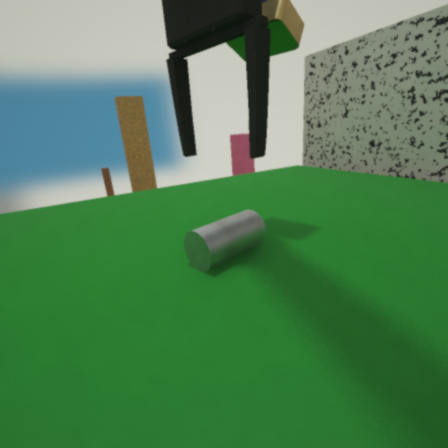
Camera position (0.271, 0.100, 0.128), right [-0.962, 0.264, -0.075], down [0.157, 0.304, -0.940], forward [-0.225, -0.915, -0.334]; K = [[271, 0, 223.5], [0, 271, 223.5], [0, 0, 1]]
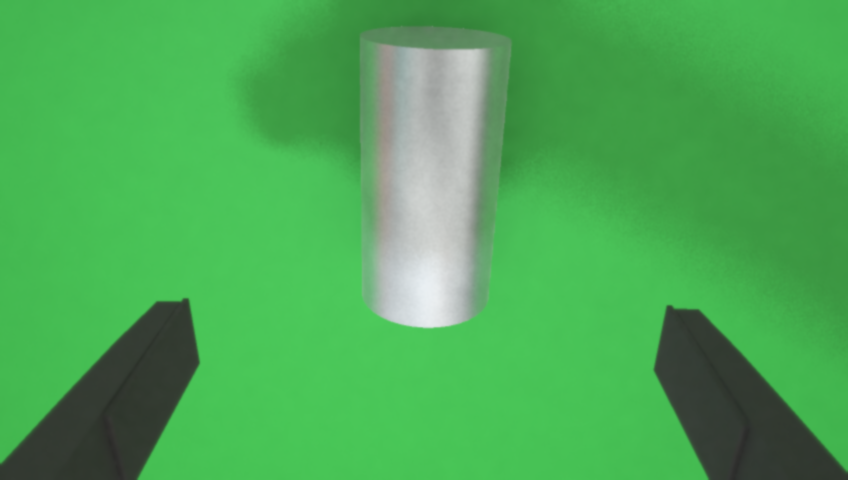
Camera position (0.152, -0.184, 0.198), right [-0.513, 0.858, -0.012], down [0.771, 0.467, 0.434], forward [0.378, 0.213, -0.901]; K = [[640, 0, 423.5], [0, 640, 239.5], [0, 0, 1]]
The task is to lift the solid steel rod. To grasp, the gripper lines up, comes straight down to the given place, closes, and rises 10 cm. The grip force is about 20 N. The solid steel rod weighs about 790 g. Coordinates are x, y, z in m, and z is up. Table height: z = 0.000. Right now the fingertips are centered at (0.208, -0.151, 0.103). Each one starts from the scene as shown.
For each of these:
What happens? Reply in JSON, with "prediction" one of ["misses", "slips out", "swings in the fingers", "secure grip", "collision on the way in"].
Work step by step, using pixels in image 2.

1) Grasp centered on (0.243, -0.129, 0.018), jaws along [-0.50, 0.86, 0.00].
Open fingertips: (304, 292) and (558, 296)
Their height above the table: 0.018 m
Way in: clear.
The fingers overlap it by 0.023 m from their tips.
Width at the pads: 0.040 m
Once gripped, the pads press on it head-on.
Weight: about 790 g
Center of mass: (430, 176), 0.039 m horizontally from the middle of where it's gripped
That's more twist than the pads can resist.
Answer: {"prediction": "swings in the fingers"}

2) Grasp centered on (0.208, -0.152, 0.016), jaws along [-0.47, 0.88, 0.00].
Open fingertips: (287, 164) and (563, 177)
Their height above the table: 0.016 m
Way in: clear.
The fingers overlap it by 0.025 m from their tips.
Width at the pads: 0.040 m
Once gripped, the pads press on it head-on.
Weight: about 790 g
Center of mass: (430, 176), 0.000 m horizontally from the middle of where it's gripped
The pads can hold that.
Answer: {"prediction": "secure grip"}
